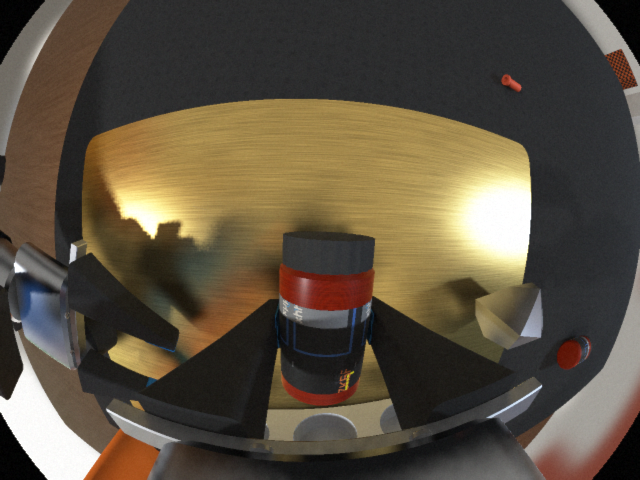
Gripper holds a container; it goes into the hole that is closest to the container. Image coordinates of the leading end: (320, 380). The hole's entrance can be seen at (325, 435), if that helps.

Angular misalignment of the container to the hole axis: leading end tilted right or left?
left

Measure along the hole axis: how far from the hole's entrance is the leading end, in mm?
57 mm

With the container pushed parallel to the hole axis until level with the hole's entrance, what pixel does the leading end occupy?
(326, 435)

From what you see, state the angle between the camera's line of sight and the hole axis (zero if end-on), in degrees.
33

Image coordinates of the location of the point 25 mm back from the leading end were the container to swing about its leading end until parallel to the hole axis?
(316, 344)

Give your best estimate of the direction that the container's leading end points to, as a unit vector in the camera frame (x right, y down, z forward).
[-0.05, 0.99, 0.11]

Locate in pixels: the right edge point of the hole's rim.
(356, 431)

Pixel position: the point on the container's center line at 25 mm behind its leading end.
(322, 344)
